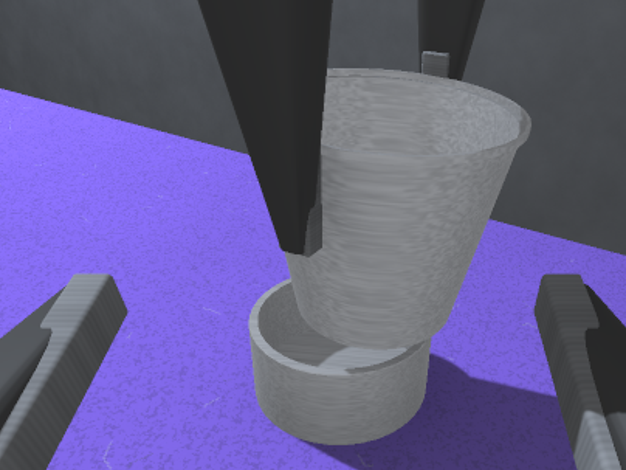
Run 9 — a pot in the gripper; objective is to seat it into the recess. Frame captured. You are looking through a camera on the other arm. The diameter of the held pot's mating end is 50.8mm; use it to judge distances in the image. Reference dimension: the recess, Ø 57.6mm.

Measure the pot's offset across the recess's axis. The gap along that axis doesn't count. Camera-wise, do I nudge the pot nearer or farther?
farther
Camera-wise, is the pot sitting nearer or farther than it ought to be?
nearer
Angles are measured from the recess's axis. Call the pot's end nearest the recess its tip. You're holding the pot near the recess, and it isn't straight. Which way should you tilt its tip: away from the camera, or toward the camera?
toward
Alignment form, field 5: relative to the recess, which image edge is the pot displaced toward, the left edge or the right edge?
Right edge
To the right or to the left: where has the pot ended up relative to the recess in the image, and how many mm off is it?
To the right, 10.8 mm
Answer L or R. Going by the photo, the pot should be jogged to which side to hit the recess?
L
